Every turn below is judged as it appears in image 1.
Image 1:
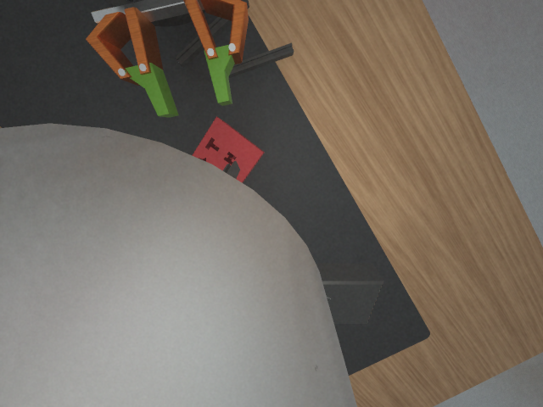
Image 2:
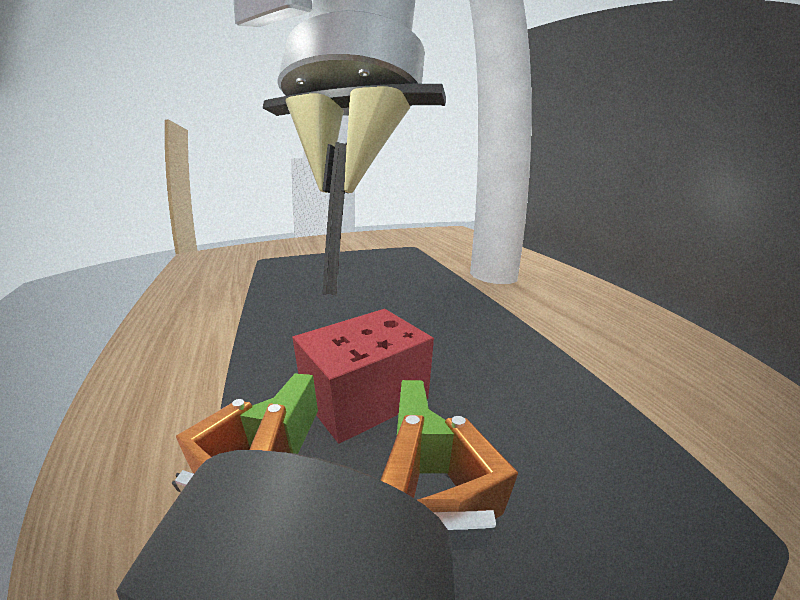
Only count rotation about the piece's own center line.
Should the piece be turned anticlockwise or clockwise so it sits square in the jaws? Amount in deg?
21° clockwise
